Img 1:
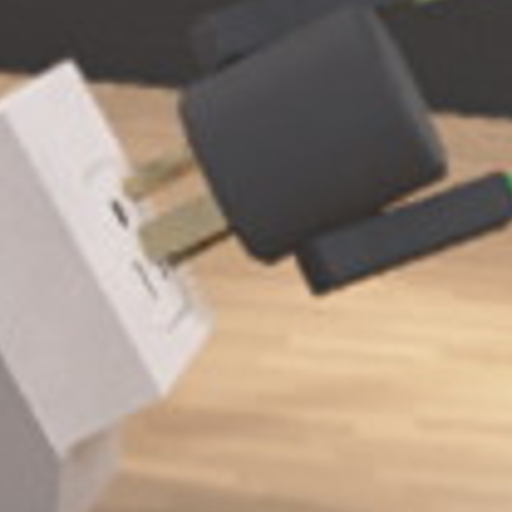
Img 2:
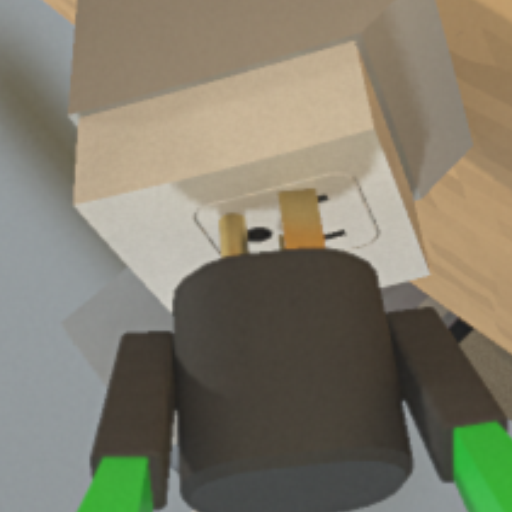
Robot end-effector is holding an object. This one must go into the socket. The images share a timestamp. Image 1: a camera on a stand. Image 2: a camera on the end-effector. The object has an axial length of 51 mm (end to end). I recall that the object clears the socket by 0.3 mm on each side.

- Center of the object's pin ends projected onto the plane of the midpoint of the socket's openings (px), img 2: (266, 213)
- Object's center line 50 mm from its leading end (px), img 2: (298, 491)
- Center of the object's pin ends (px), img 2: (266, 216)
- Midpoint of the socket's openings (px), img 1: (136, 244)
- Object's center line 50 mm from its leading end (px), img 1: (404, 88)
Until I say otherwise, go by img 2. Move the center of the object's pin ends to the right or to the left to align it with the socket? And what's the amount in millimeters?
Right, 4 mm
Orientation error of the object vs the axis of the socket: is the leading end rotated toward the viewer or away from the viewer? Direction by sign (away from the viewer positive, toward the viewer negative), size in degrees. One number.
2.9
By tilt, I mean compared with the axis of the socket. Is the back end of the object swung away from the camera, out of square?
No
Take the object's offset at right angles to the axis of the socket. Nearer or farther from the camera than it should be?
nearer
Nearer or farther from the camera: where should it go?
farther
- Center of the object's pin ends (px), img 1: (139, 222)
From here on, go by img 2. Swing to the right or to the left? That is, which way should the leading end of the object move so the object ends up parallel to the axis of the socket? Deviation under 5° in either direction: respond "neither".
neither
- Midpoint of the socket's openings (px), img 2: (289, 227)
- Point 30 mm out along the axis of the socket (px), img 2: (307, 381)
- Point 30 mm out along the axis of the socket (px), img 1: (293, 160)
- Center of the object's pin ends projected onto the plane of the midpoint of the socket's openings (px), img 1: (136, 224)
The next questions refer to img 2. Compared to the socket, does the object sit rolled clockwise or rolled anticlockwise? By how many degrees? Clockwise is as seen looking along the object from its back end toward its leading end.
Clockwise, 17.1°
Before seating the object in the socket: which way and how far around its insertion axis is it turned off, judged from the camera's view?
clockwise 17.1°
